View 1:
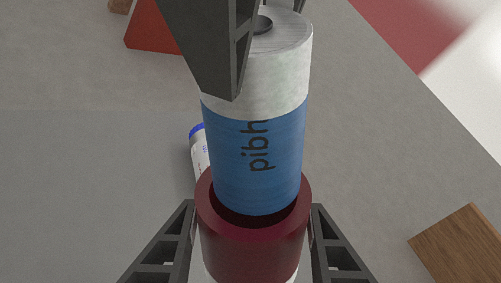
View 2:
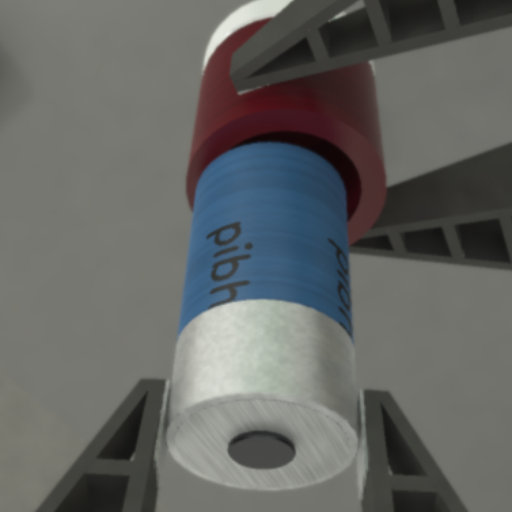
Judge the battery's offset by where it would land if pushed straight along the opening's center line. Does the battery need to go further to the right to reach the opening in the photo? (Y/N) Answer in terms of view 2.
Y
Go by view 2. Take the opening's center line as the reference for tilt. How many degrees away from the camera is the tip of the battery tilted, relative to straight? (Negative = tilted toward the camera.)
-3°
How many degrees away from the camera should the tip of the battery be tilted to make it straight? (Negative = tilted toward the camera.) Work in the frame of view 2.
3°
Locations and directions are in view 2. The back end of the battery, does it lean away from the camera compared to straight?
Yes
